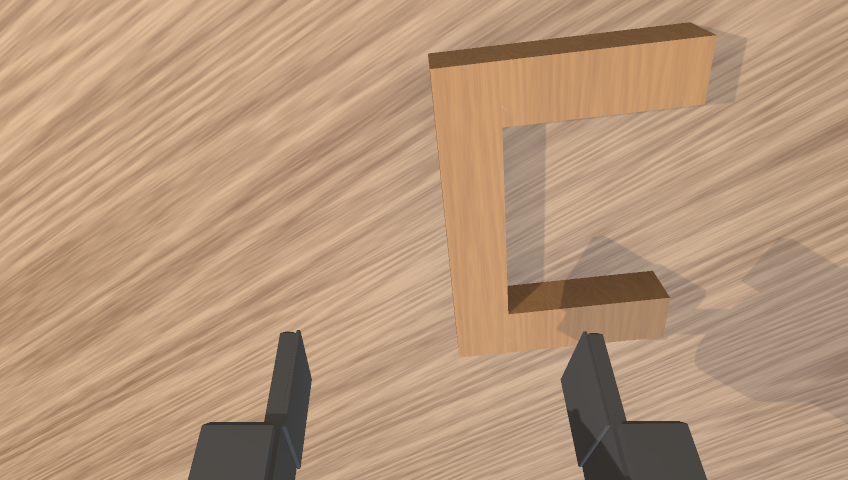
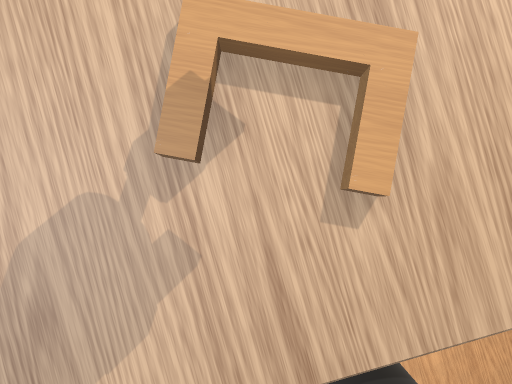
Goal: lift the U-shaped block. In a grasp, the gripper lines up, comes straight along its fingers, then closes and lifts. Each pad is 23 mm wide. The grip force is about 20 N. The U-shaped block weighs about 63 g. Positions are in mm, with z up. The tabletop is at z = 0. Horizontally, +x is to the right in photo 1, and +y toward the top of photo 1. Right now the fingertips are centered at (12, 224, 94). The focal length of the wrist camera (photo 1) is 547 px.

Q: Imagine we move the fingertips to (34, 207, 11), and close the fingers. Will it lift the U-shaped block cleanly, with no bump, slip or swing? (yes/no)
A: yes
